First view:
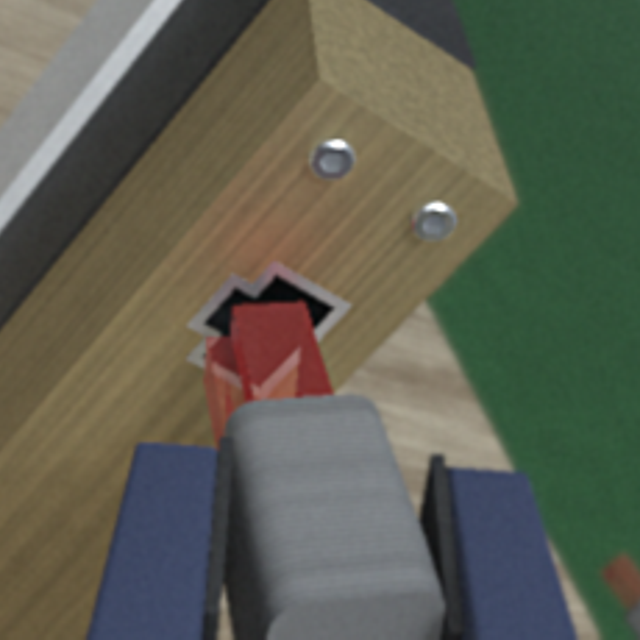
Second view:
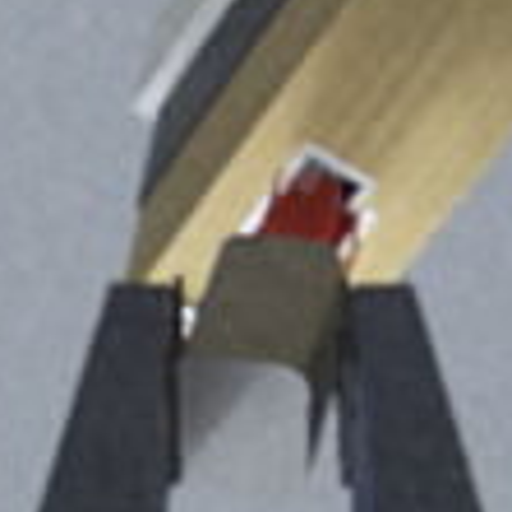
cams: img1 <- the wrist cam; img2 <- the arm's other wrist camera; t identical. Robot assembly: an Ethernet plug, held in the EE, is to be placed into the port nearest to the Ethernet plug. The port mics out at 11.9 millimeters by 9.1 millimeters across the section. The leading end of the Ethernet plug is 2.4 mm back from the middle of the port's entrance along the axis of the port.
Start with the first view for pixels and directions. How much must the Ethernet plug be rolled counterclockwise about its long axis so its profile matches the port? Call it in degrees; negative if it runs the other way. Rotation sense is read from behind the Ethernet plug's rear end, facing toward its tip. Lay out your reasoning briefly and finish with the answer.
Across its tip, its midline runs from (216, 357) to (310, 351)
Matched to the port, that would run from (225, 336) to (301, 372)
So it's rolled about 32° counterclockwise
=> -32
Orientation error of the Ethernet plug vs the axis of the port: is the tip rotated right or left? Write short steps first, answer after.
Tip at (263, 354)
20 mm back along its center line: (307, 523)
If it were straight, that would be at (270, 535)
The difference has a component of 37.6 px right
At about 12.88 px/mm, that's 37.6 / 12.88 = 2.9 mm
Its rear end leans asin(2.9 / 20) = 8° that way, so its tip points left
=> left
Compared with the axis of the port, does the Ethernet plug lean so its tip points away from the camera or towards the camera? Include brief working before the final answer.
If it were straight, the Ethernet plug would be seen about 42° from end-on
It's seen about 40° from end-on
Its rear end leans 42 - 40 = 2° towards the camera, so its tip points away from the camera
=> away
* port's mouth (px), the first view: (268, 332)
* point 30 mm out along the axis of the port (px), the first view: (280, 618)
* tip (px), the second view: (309, 217)
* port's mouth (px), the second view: (306, 209)
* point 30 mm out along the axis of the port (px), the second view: (293, 378)
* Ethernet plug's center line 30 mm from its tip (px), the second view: (251, 400)
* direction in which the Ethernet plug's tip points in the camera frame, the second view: [0.24, -0.62, 0.74]
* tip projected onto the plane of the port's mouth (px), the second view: (310, 205)
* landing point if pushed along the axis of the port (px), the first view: (263, 336)
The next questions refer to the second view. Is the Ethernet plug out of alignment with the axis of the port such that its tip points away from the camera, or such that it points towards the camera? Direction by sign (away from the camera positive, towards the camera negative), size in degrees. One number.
-4
